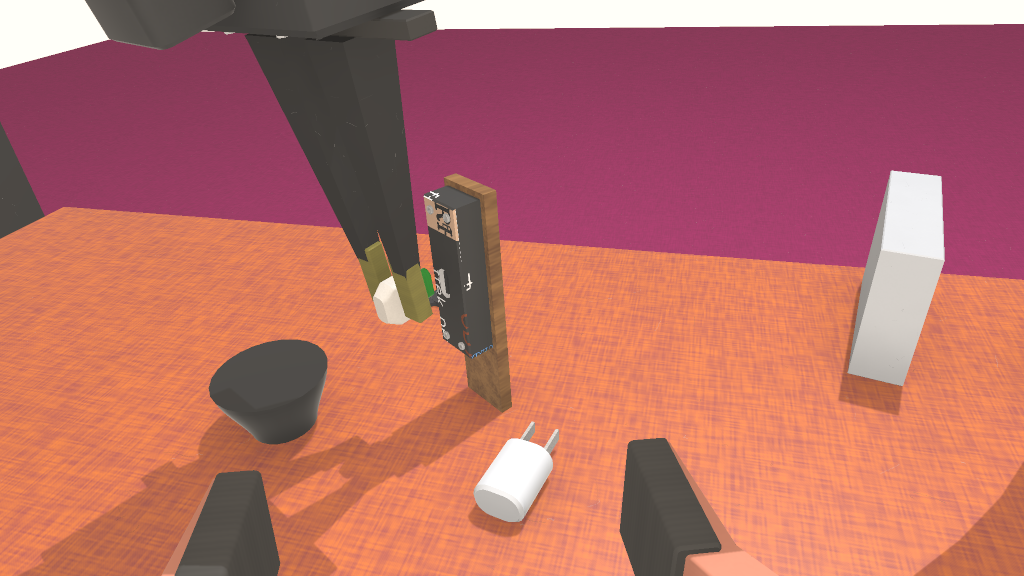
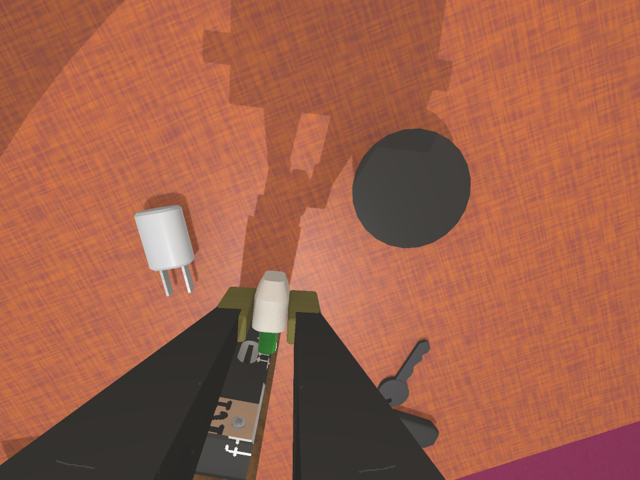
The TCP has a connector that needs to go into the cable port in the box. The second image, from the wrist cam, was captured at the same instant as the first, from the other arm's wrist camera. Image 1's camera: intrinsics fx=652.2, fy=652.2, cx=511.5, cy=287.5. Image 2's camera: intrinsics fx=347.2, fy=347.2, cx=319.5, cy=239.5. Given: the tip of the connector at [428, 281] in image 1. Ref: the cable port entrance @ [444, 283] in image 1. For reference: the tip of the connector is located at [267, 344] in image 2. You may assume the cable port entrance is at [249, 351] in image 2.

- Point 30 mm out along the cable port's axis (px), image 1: [389, 309]
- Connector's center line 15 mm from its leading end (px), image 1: [403, 296]
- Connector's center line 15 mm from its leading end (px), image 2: [271, 308]
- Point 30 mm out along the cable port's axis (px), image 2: [263, 281]
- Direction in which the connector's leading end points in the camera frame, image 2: [-0.12, 0.97, 0.19]
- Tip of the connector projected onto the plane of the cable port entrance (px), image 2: [265, 355]
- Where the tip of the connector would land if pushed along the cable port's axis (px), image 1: [436, 277]

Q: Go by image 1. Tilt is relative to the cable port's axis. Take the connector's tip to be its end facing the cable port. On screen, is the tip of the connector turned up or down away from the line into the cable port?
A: up

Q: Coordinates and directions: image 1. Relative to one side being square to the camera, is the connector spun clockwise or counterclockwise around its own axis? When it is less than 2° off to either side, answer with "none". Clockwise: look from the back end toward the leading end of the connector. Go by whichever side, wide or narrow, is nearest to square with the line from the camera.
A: Clockwise

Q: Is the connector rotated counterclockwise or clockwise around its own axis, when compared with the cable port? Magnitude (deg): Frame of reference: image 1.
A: 2.0° counterclockwise

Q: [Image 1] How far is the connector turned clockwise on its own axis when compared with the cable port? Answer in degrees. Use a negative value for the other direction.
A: -2.0

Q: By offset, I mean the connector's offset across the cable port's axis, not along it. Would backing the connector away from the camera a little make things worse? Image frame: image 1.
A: Yes

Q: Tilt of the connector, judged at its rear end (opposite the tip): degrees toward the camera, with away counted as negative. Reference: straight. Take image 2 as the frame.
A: -3.3°

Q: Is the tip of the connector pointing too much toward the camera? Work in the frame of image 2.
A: Yes
